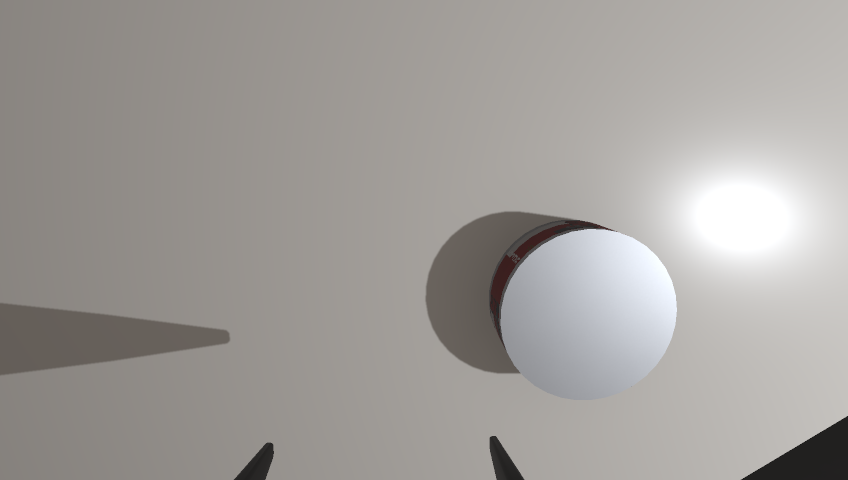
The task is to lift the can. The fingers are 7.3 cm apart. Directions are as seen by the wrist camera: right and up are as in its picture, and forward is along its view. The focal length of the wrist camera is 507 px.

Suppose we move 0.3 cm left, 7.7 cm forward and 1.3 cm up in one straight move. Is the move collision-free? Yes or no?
Yes

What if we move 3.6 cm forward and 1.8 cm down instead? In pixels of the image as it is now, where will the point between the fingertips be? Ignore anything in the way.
(389, 453)

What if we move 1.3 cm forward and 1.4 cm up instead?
(385, 392)

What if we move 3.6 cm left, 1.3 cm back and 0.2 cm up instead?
(265, 455)

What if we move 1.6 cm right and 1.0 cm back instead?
(428, 456)

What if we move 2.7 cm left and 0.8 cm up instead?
(302, 420)

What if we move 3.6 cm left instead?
(275, 445)
